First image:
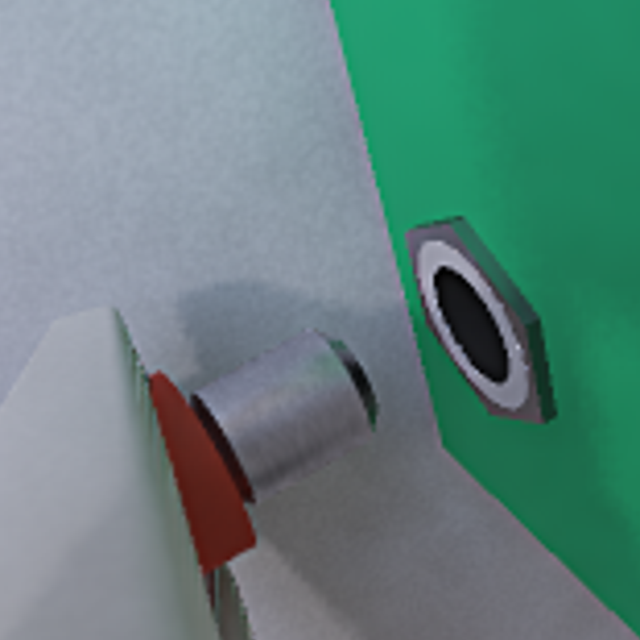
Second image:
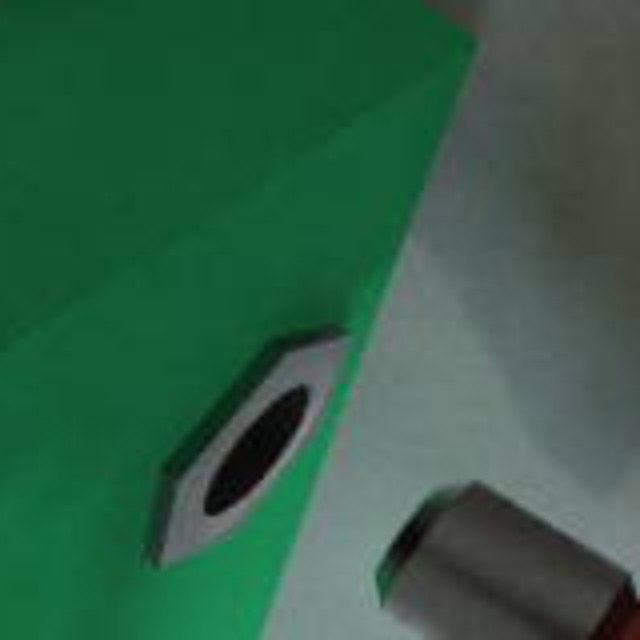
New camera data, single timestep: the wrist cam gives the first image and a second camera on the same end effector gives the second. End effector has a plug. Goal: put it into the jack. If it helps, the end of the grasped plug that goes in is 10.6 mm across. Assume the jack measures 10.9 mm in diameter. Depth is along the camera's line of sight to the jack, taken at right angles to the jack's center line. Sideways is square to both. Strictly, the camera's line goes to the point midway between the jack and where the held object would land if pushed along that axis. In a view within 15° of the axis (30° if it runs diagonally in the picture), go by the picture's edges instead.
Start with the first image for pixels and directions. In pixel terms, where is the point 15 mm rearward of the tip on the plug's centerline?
[195, 465]
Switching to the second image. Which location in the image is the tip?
[409, 532]
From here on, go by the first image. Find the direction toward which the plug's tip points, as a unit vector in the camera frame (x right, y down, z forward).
[0.87, -0.48, 0.09]
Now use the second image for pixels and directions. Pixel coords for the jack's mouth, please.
[258, 451]
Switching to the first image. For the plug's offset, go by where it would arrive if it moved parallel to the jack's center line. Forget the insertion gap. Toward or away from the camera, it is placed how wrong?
Too far away from the camera
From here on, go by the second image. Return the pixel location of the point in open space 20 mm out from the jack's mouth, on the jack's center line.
[531, 635]
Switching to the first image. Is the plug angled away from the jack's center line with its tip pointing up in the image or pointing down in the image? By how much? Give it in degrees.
0°
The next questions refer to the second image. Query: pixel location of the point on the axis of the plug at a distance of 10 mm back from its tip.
[549, 620]
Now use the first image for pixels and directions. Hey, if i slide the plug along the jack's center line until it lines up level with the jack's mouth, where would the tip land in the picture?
[460, 317]
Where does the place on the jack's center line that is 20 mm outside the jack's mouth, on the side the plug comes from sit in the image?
[260, 442]
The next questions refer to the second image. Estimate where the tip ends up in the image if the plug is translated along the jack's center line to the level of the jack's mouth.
[273, 436]
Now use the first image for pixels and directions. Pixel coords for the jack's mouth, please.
[471, 325]
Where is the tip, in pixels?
[353, 376]
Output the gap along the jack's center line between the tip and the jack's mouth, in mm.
10 mm
